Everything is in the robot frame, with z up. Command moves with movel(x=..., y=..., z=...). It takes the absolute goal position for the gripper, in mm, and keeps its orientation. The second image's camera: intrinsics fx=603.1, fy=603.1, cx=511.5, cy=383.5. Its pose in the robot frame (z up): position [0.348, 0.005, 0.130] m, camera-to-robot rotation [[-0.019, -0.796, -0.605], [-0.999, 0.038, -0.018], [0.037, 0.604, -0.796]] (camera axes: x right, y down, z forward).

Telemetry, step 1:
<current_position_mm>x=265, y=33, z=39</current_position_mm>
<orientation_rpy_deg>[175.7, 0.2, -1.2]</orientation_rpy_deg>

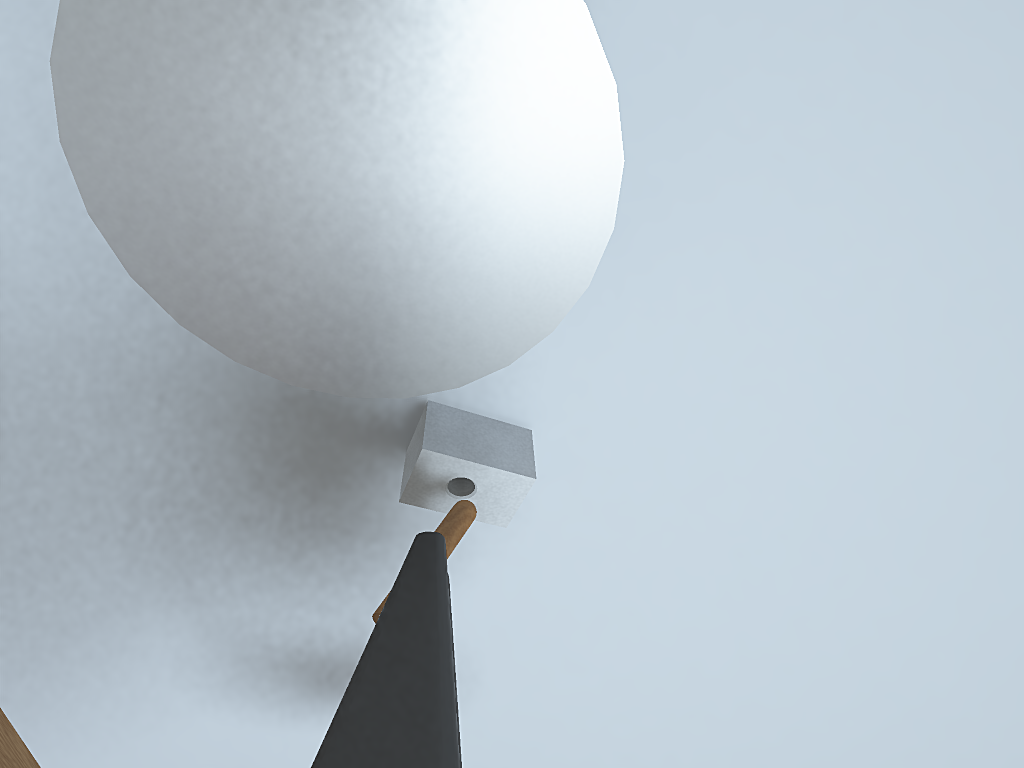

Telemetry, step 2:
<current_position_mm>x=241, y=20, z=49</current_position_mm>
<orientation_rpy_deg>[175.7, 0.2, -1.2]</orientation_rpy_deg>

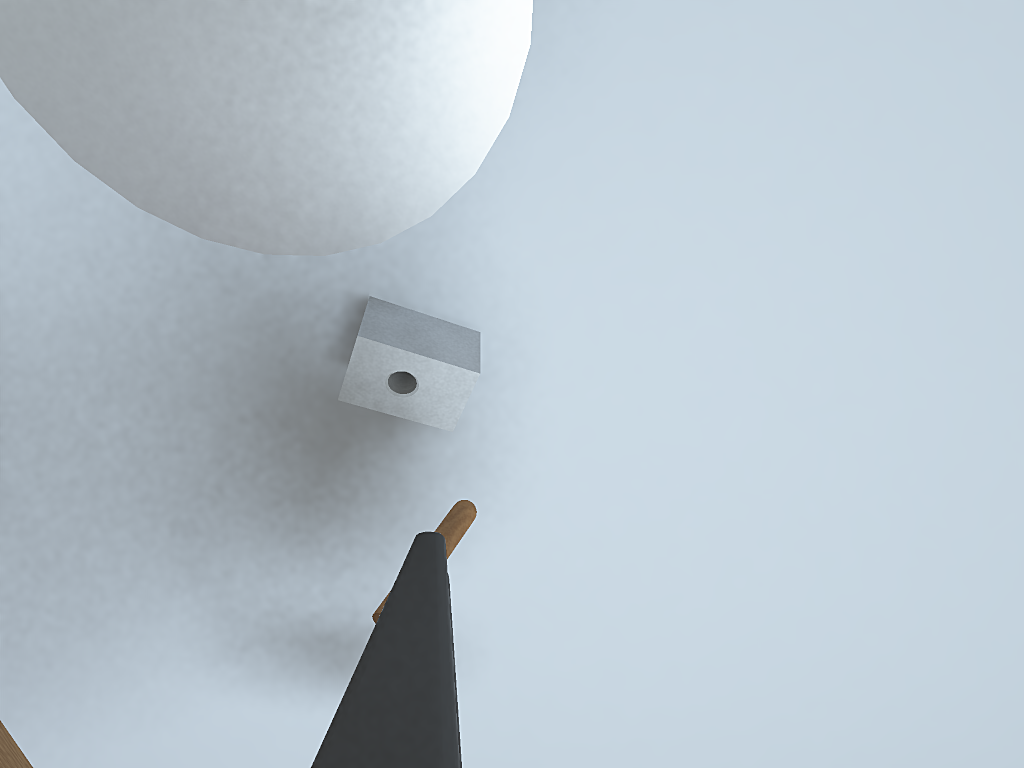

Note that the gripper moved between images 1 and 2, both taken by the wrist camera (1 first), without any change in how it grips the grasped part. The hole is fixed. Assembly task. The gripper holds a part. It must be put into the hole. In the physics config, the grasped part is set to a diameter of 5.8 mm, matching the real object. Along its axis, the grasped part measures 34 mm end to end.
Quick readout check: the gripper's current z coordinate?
49 mm
